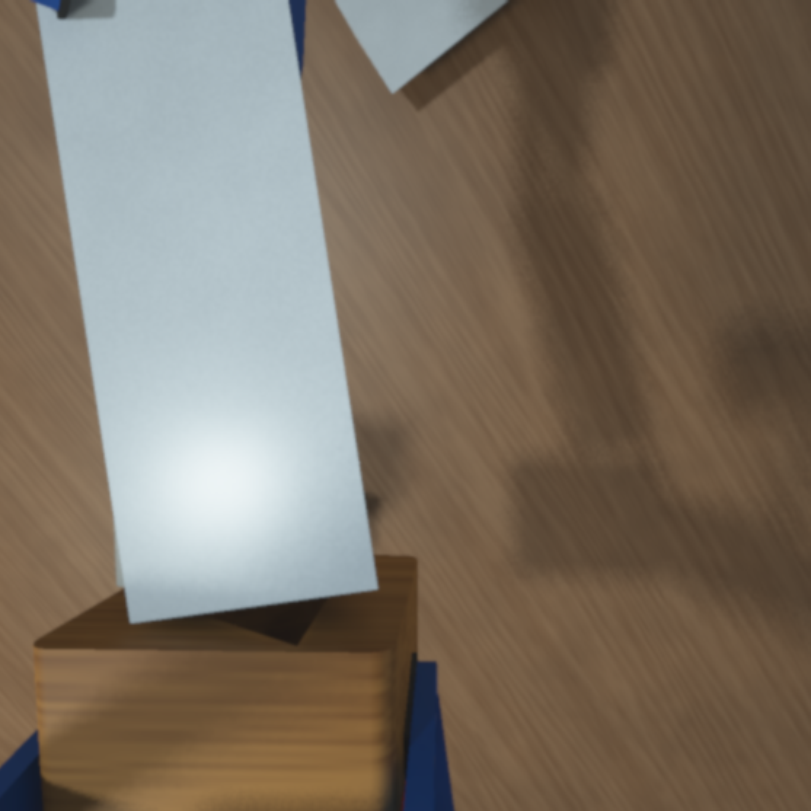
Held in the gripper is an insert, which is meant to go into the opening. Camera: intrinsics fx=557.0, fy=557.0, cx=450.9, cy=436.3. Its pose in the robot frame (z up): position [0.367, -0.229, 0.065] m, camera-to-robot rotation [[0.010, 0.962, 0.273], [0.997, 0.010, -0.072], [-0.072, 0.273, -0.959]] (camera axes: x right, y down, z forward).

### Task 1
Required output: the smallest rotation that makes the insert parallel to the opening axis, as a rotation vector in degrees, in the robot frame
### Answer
[2, 4, -9]
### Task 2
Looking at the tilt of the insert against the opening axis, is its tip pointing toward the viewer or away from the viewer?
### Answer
toward
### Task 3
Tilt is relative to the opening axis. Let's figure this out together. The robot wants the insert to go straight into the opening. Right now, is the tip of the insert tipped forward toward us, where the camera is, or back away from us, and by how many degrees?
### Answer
Forward toward us, 7 degrees.
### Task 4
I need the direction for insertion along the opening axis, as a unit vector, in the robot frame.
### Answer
[0.98, 0.00, 0.19]
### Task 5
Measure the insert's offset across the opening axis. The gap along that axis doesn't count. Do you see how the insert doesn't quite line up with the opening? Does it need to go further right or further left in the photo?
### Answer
It needs to go further left.
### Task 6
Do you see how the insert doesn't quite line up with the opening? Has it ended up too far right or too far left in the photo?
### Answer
It's ended up too far right.
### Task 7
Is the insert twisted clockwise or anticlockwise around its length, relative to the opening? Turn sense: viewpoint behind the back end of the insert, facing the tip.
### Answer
anticlockwise
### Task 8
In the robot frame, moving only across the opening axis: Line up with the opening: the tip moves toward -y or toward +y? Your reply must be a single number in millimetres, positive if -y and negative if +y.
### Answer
5.4
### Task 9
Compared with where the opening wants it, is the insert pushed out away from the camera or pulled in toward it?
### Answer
Pulled in
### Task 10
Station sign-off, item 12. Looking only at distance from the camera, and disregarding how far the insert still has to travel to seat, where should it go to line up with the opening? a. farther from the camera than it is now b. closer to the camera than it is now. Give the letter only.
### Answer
a
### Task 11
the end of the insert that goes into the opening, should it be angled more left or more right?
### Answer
left
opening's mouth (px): (264, 591)
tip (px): (279, 586)
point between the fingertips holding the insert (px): (178, 50)
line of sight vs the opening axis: 71°
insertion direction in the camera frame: [0.00, 1.00, 0.08]
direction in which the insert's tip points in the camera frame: [0.15, 0.99, 0.00]
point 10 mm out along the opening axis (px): (262, 540)
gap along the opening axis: 3.3 mm
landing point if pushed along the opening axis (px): (279, 604)
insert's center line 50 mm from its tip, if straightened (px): (273, 304)
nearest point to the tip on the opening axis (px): (263, 574)
